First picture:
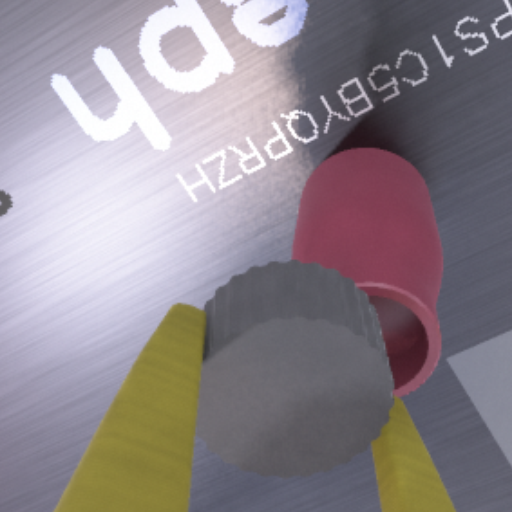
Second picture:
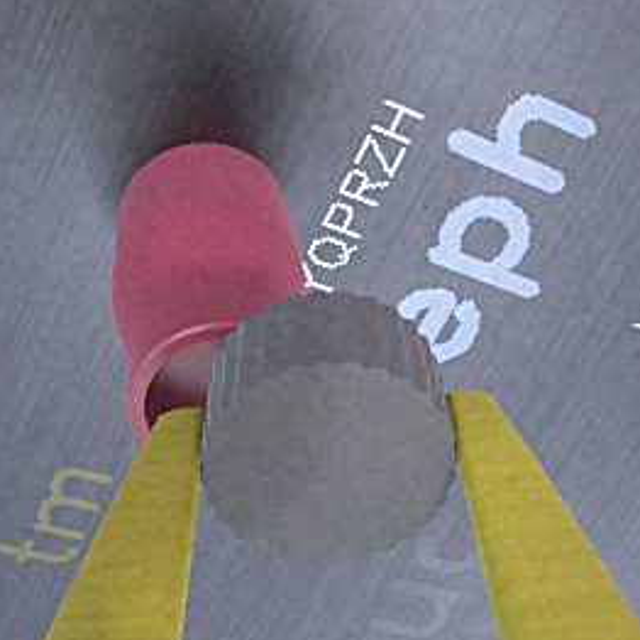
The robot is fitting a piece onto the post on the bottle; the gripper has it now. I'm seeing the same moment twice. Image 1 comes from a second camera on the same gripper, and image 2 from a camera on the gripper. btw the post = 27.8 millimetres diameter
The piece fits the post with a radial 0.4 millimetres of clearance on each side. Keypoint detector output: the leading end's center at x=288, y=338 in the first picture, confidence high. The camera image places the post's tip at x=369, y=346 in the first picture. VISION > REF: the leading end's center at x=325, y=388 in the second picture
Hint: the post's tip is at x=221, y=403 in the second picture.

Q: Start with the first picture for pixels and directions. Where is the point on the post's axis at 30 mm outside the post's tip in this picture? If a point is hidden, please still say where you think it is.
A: x=372, y=461
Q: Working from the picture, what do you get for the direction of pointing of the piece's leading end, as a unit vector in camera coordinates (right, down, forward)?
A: [-0.07, -0.41, 0.91]
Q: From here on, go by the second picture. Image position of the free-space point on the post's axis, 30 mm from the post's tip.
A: x=235, y=553
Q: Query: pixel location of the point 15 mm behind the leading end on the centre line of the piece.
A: x=329, y=459
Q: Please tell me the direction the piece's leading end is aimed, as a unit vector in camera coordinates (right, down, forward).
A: [-0.07, -0.41, 0.91]
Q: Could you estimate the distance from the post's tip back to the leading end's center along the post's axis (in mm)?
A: 5.1 mm
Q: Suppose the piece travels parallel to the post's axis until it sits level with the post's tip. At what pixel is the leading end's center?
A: x=320, y=368
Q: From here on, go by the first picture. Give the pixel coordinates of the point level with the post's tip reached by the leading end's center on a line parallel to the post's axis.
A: x=290, y=323
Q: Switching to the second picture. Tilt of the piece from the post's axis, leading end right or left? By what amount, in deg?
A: right, 7 degrees
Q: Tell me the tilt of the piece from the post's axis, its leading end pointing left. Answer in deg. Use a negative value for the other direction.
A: -7
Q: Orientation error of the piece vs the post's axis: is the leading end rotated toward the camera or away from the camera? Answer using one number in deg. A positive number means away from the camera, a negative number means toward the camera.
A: -1
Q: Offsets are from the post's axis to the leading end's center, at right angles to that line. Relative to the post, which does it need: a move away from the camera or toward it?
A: away
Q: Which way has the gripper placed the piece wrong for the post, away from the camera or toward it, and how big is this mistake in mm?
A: Toward the camera, 2.5 mm.
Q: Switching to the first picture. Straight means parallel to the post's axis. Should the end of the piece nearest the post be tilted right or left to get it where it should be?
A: right
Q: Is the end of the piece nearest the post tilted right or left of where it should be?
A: left
